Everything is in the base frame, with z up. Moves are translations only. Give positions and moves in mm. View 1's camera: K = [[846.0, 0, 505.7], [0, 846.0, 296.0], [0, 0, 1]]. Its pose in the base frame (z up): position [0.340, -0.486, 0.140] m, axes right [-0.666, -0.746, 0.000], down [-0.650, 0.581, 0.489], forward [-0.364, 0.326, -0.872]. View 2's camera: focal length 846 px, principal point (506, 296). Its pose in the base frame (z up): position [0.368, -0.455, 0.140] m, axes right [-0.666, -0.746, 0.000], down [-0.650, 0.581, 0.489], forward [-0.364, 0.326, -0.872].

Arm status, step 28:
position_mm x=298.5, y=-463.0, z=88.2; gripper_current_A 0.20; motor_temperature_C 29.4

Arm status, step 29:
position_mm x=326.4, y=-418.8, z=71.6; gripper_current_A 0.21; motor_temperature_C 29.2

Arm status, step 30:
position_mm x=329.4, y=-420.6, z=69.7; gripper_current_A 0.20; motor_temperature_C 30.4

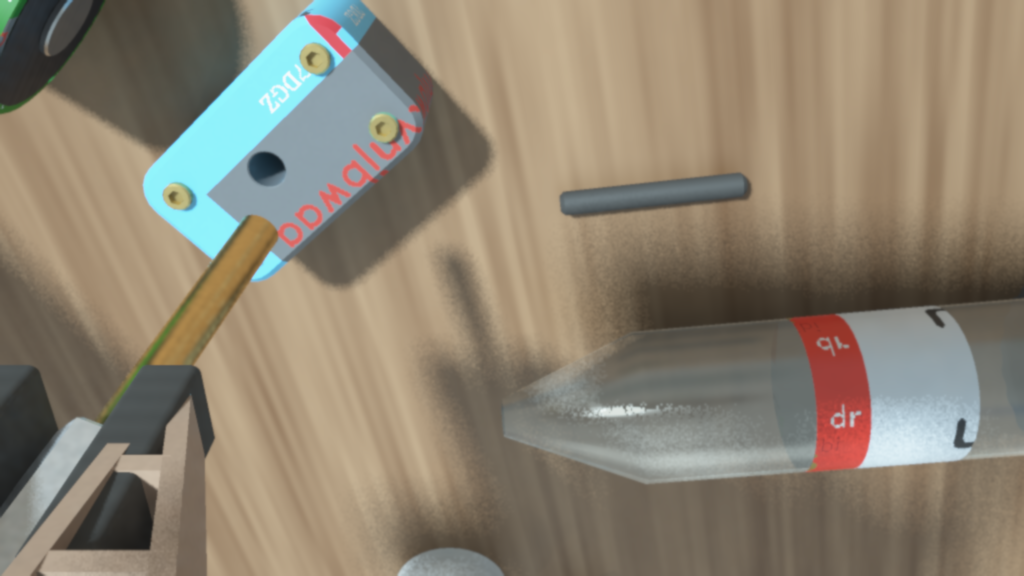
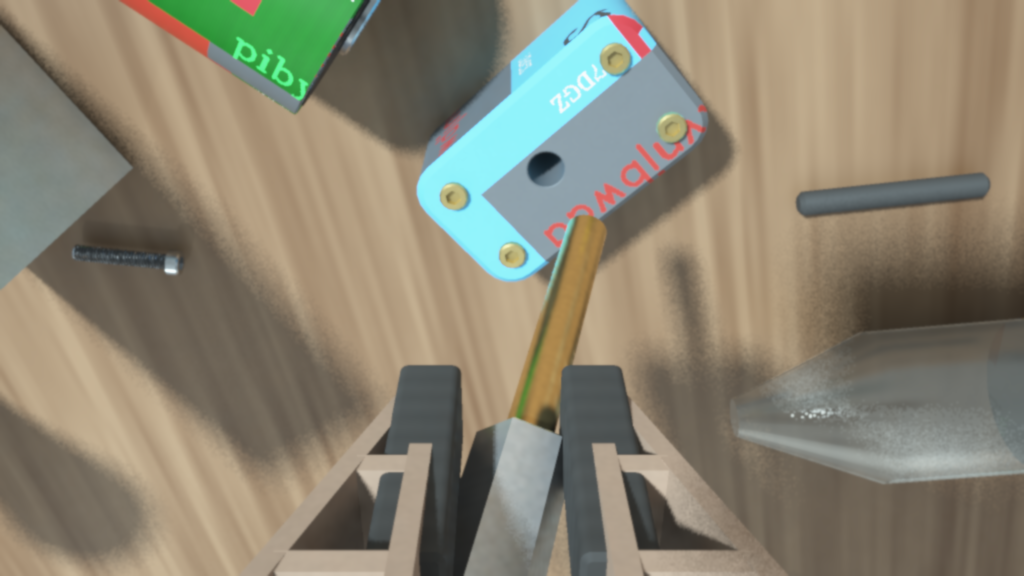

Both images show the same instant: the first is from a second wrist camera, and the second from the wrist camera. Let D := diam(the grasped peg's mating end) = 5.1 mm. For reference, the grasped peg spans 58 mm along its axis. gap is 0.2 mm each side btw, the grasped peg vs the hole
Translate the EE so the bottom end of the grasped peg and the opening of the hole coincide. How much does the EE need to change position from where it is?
x=3.0, y=3.1, z=-21.3
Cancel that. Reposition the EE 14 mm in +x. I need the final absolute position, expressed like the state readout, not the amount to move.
x=343.4, y=-420.6, z=69.7
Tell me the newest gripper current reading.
0.20 A
